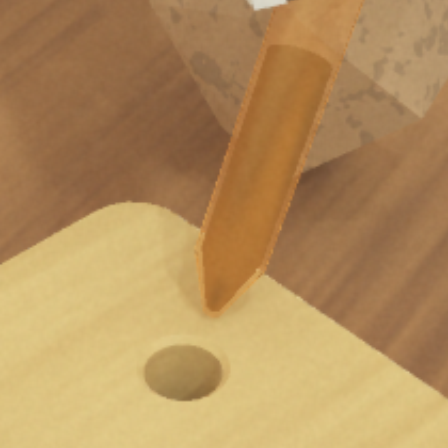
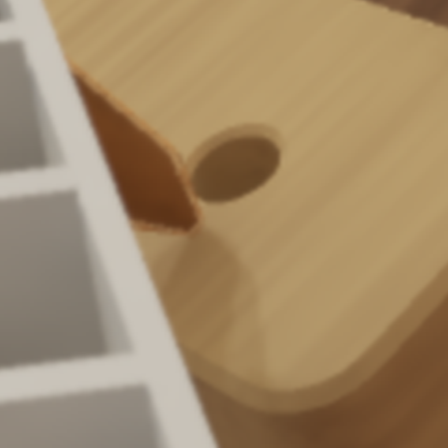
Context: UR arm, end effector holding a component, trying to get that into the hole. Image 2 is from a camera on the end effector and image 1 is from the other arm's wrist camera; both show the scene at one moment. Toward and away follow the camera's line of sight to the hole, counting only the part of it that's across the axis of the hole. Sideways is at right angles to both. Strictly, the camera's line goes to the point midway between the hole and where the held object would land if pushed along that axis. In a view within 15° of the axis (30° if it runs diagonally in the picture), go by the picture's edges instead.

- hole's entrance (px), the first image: (183, 367)
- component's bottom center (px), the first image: (211, 312)
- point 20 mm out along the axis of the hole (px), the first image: (183, 248)
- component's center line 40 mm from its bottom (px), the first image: (308, 34)
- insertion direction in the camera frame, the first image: [0.07, 0.74, 0.67]
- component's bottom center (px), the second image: (194, 225)
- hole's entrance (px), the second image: (232, 162)
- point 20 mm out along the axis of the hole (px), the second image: (165, 18)
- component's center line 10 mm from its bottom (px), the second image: (135, 178)
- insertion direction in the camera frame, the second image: [0.31, 0.83, 0.46]
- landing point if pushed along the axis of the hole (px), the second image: (198, 232)
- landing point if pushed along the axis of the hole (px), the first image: (211, 317)

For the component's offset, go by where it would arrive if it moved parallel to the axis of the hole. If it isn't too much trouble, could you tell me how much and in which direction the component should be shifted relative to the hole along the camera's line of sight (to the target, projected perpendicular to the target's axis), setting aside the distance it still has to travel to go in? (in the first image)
9 mm toward the camera

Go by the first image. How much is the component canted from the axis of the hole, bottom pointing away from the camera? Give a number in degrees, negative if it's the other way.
-12

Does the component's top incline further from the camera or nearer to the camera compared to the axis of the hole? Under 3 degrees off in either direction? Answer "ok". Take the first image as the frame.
further

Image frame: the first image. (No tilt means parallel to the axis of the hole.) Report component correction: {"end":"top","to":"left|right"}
{"end":"top","to":"left"}
